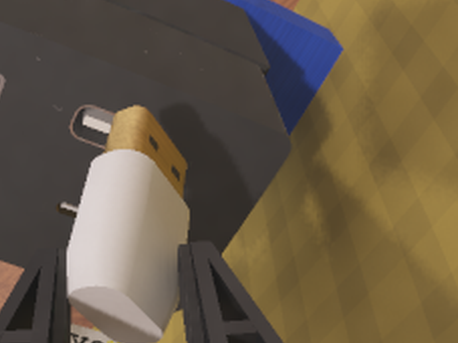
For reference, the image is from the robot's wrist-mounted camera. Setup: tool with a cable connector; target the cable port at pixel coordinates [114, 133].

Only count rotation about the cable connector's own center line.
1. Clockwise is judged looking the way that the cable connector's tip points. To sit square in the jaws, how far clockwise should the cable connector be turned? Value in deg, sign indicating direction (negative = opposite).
31
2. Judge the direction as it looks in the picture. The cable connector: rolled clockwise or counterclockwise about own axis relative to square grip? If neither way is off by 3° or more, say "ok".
counterclockwise
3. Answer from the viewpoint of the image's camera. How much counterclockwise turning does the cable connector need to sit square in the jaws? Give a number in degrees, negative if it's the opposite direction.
-31
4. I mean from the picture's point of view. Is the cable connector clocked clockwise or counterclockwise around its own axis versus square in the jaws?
counterclockwise
